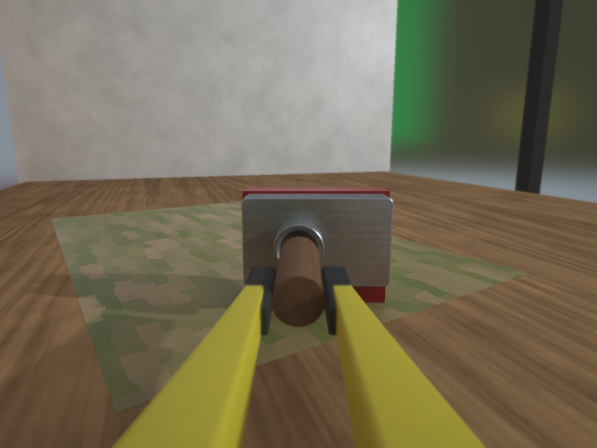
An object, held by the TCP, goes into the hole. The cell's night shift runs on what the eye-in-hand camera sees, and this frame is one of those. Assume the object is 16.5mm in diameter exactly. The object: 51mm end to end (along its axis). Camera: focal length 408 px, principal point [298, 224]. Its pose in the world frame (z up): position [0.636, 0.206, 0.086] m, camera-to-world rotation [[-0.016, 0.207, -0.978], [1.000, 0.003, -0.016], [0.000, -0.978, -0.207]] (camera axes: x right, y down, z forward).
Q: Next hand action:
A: It's lined up and straight, so guide it straight in.

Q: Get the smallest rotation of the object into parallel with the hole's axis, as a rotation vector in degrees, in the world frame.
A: [0, 0, 0]

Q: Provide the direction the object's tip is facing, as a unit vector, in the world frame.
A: [-1.00, -0.01, 0.00]

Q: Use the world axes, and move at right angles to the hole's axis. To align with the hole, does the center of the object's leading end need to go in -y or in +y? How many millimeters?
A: -y, 0.1 mm
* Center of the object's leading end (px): [298, 255]
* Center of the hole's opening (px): [298, 249]
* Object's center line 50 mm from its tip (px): [298, 300]
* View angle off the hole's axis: 16°
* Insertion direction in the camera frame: [0.00, -0.21, 0.98]
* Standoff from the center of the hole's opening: 8.7 mm
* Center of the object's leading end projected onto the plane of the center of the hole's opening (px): [298, 249]
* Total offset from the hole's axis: 0.1 mm
